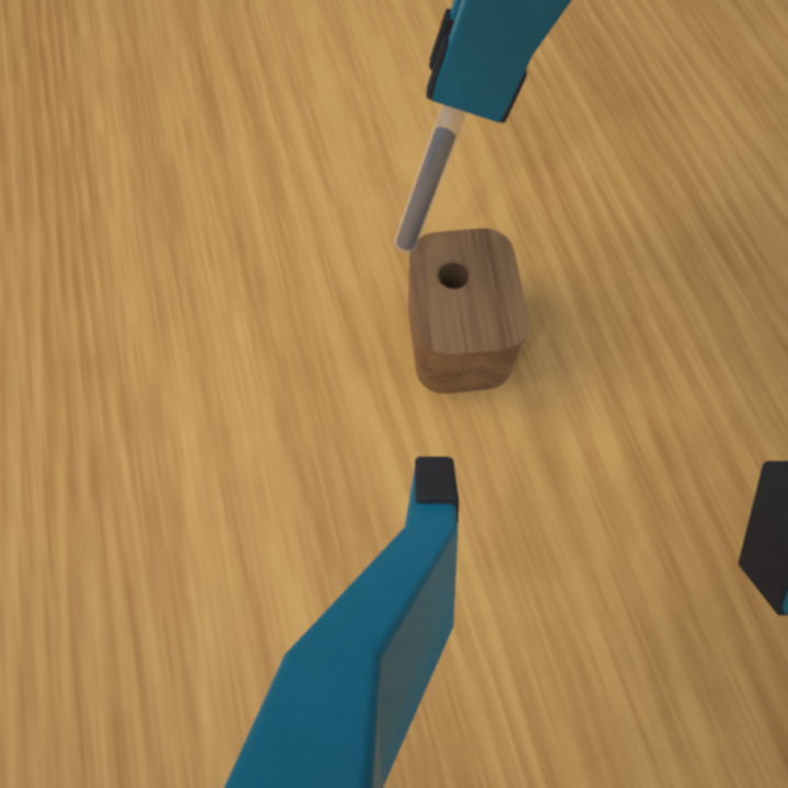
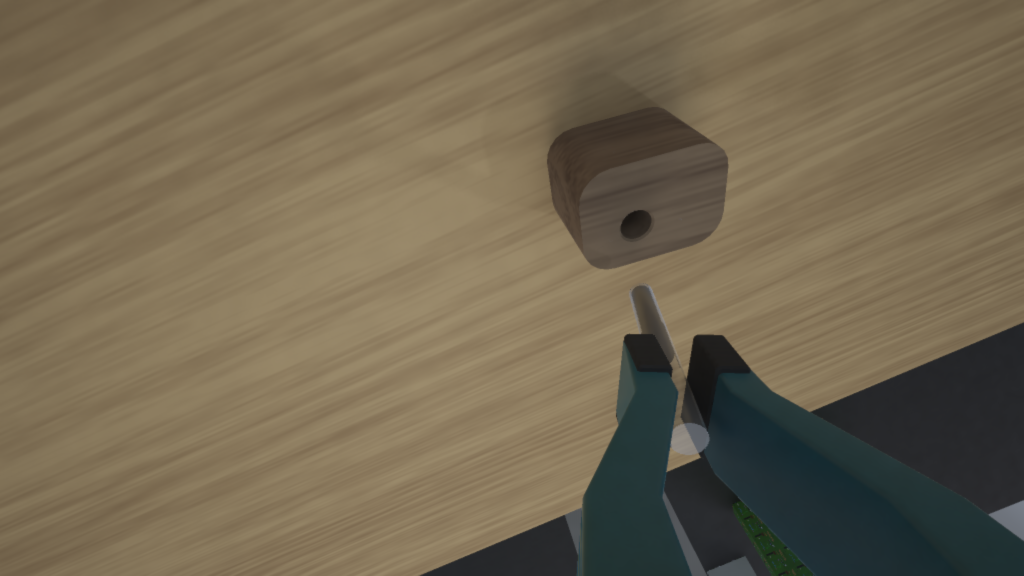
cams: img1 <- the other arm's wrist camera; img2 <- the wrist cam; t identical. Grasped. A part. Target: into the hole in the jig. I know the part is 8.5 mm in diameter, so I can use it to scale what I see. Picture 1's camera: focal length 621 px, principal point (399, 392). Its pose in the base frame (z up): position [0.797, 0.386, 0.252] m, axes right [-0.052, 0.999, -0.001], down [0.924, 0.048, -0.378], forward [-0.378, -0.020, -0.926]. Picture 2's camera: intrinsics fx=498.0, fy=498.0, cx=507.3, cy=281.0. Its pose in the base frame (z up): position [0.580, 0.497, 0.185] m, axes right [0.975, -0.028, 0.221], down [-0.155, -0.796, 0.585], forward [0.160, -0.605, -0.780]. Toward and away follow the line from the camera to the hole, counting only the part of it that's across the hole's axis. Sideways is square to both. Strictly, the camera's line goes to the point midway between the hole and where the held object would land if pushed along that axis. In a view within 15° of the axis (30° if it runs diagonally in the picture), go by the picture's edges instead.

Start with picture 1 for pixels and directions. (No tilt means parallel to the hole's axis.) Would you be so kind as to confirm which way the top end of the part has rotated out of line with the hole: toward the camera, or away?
Away
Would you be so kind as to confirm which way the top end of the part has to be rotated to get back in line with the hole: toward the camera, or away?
Toward
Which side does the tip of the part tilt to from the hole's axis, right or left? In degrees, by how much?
15° left
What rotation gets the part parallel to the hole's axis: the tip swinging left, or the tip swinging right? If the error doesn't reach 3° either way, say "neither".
right
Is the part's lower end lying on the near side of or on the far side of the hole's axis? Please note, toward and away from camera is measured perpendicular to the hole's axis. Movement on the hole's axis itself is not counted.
far side
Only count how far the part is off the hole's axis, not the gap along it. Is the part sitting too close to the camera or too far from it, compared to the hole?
Too far
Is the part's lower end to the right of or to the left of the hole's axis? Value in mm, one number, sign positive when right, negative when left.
-20.1
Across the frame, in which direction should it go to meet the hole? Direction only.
right
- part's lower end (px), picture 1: (404, 246)
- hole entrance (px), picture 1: (453, 274)
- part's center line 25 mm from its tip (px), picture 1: (424, 189)
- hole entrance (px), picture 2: (636, 225)
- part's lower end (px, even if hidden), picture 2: (640, 292)
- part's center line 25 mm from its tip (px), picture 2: (650, 322)
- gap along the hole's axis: 14.4 mm
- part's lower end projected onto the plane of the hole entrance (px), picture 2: (624, 270)
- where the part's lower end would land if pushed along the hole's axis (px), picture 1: (403, 267)
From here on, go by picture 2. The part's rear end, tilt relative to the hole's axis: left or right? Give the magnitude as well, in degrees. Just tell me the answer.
6° left
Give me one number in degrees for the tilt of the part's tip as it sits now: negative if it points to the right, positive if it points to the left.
-6°
